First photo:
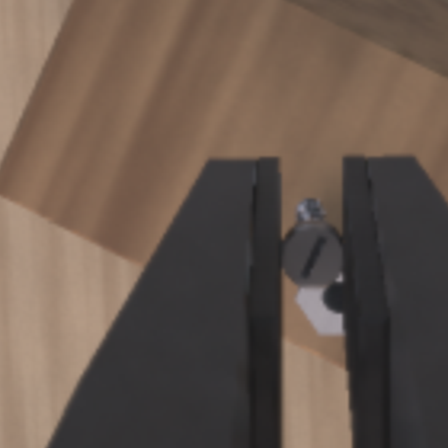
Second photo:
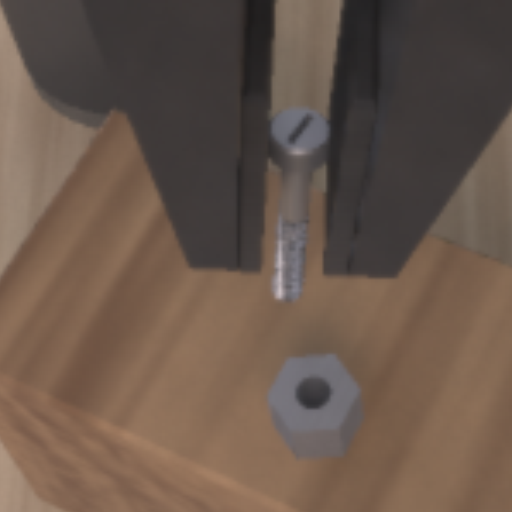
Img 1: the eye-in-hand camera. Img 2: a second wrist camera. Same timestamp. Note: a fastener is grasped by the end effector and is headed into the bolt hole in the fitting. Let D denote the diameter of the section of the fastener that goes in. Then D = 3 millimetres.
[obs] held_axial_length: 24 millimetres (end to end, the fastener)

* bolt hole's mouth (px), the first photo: (338, 297)
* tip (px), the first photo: (309, 212)
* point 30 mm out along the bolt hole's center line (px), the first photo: (303, 427)
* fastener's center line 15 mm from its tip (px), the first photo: (311, 238)
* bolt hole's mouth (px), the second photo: (313, 392)
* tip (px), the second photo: (287, 290)
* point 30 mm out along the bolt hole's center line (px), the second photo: (285, 237)
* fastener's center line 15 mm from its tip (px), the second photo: (295, 193)
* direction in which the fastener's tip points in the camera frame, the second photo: [-0.05, 0.61, 0.79]
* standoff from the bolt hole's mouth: 3 mm
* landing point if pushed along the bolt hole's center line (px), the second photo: (290, 303)
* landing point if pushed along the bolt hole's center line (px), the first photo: (313, 204)
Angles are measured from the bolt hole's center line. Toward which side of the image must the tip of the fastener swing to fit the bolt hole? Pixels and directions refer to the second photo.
Right
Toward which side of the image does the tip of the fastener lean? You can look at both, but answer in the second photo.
Left
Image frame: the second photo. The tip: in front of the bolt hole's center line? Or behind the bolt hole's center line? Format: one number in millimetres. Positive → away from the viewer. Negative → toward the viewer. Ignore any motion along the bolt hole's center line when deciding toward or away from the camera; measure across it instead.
10
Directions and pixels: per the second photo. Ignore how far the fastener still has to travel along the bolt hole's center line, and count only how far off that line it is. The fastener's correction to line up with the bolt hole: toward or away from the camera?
Toward
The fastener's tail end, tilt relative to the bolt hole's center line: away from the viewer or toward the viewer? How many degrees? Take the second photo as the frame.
away, 7°
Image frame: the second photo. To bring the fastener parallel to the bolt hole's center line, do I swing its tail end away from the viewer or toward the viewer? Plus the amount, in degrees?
toward, 7°
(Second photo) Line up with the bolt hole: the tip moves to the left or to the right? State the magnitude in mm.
right, 1 mm
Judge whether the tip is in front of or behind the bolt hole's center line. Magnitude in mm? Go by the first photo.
in front, 9 mm
